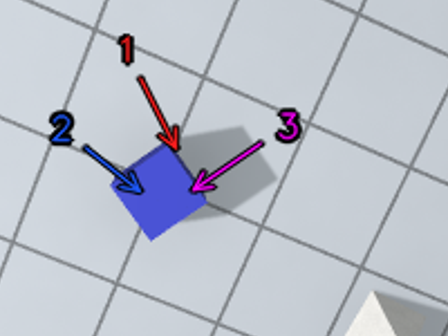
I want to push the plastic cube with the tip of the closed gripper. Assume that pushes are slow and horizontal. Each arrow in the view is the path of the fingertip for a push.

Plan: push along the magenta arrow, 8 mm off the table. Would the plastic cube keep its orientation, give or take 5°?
No.
